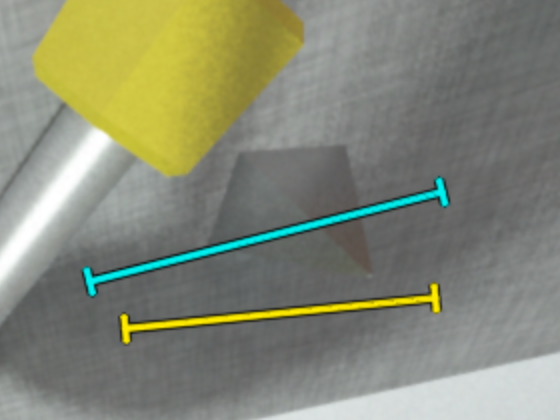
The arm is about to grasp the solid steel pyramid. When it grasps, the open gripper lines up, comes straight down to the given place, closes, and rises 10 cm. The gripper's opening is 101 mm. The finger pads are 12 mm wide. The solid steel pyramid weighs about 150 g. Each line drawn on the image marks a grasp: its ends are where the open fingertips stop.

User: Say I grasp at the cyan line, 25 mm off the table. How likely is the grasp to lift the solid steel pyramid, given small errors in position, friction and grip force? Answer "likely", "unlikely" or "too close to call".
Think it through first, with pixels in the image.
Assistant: Open fingertips: [89, 281] and [442, 191]
Way in: clear.
The fingers overlap it by 25 mm from their tips.
Width at the pads: 17 mm
Once gripped, the pads press on it about 20° from head-on.
Weight: about 150 g
Center of mass: [293, 215], 3 mm horizontally from the middle of where it's gripped
The pads can hold that.
Answer: likely
